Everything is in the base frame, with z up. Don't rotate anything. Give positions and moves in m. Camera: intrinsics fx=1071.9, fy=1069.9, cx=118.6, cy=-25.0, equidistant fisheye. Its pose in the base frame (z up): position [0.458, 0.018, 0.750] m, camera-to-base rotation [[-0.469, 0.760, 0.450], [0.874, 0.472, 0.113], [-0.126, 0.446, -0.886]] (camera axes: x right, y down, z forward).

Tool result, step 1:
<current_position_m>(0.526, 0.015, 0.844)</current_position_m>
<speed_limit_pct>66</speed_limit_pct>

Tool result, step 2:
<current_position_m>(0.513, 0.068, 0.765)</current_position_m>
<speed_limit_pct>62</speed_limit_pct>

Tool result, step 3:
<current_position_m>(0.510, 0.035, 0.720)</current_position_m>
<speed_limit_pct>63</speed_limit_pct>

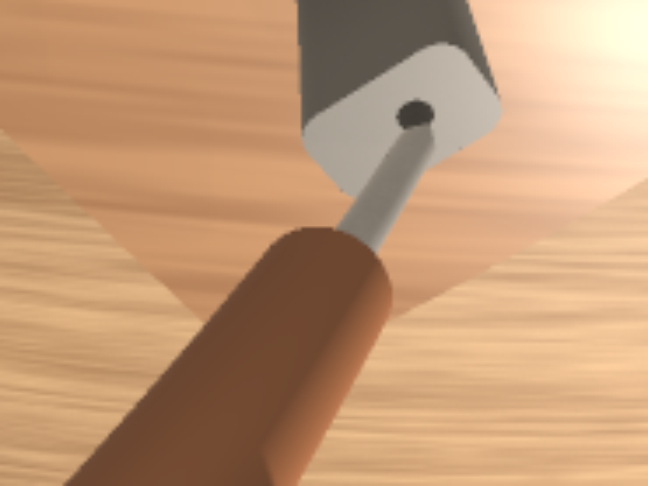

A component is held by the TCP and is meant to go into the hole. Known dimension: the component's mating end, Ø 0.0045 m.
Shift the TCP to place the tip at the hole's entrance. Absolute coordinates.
(0.513, 0.037, 0.712)
